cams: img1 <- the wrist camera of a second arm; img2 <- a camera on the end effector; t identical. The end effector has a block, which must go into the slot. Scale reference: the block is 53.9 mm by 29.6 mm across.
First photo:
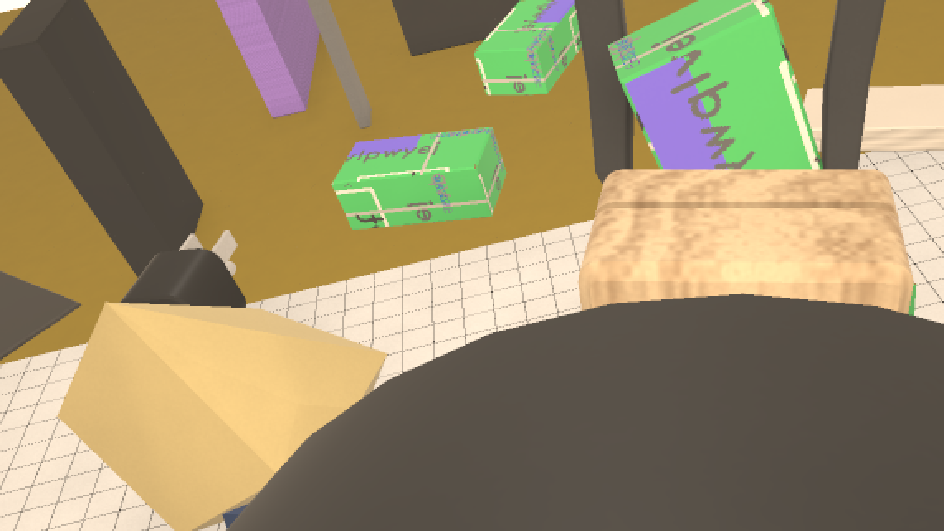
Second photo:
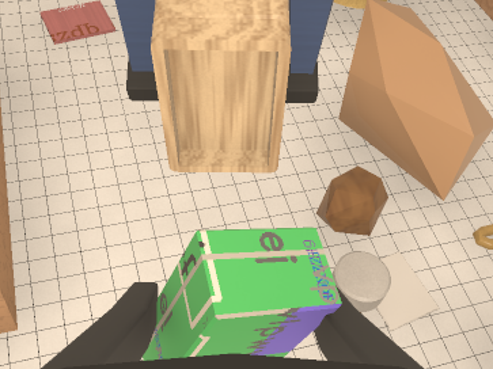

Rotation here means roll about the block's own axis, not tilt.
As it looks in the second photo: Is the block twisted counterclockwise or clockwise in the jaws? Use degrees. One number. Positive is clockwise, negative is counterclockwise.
+20
